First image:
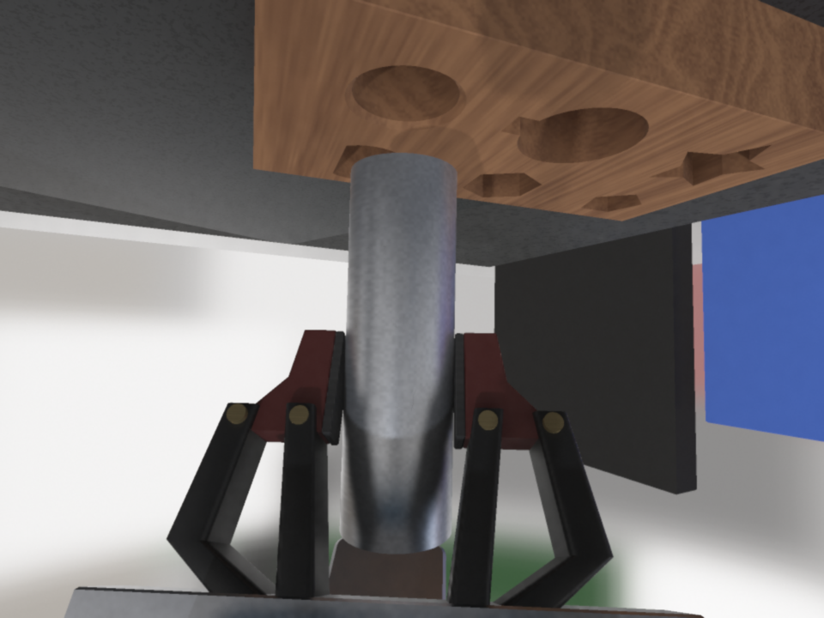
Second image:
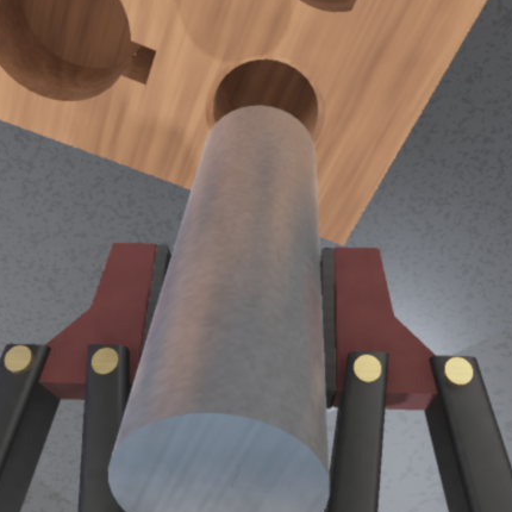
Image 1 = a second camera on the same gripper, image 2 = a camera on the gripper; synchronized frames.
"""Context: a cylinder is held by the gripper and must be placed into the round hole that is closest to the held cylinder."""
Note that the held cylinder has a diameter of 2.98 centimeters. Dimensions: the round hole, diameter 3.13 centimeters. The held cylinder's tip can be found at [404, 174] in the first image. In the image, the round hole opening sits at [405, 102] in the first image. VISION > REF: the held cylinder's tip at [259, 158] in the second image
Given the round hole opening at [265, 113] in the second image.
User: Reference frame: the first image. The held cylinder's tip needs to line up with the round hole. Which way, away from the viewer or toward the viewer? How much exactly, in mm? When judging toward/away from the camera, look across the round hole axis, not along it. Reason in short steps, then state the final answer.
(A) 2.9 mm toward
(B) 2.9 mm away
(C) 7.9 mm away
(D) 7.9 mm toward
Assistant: The first image: leading end at [404, 174], round hole at [405, 102]
The second image: leading end at [259, 158], round hole at [265, 113]
Let g be the gap along the axis, d the offset away from the first image's camera, and s the offset to the right in the first image
s ≈ 0.0 mm
In the first image it looks 18.6 mm out along the axis: 0.88 g + 0.48 d = 18.6
In the second image it looks 11.8 mm out along the axis: 0.4 g - 0.92 d + 0.05 s = 11.8
Solving: g = 22.7 mm, d = -2.9 mm
So: B

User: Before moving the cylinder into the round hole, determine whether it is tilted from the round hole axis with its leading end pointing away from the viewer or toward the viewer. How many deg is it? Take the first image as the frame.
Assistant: 0 degrees

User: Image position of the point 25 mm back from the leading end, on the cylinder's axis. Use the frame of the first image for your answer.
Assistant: [402, 262]

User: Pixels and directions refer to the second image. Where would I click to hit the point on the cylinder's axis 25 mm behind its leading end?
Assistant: [253, 207]

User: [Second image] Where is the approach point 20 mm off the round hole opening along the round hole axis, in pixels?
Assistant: [261, 143]

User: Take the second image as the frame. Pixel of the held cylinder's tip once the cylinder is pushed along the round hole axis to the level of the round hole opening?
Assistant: [264, 122]

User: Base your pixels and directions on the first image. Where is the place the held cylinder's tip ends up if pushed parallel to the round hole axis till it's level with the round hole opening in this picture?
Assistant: [406, 96]
